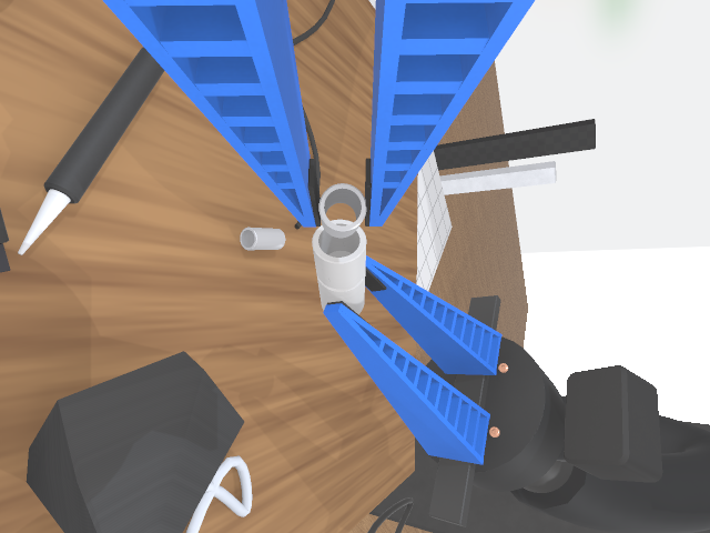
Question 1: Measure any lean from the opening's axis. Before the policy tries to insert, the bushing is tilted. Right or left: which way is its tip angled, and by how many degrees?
Left, 2 degrees
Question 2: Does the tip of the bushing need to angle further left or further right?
Further right
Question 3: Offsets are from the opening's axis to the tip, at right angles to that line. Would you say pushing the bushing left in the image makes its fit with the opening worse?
No
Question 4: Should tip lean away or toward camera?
toward
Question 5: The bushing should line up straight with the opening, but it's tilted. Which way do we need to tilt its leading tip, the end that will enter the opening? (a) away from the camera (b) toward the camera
b
